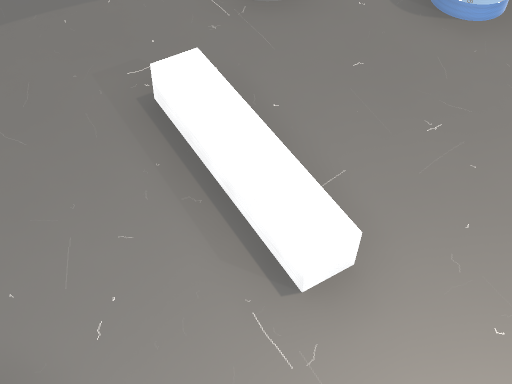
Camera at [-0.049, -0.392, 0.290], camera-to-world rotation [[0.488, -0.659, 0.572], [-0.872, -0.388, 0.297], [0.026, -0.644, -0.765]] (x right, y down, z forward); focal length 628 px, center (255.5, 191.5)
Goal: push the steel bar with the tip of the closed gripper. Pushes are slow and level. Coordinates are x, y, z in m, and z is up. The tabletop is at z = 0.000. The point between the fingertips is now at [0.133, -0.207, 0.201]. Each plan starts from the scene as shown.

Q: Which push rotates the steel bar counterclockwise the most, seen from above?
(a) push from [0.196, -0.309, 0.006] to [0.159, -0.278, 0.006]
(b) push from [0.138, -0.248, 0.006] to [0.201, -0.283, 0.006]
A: (b)

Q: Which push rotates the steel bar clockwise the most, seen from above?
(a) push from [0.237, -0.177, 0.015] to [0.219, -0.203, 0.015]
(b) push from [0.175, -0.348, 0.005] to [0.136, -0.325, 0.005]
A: (b)

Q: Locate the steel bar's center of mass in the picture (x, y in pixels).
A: [243, 156]

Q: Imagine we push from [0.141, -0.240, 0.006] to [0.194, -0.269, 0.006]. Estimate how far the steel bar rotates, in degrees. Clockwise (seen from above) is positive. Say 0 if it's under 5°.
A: 26

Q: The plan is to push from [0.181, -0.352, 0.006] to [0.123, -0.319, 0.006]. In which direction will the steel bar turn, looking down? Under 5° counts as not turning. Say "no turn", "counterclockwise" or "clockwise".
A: clockwise
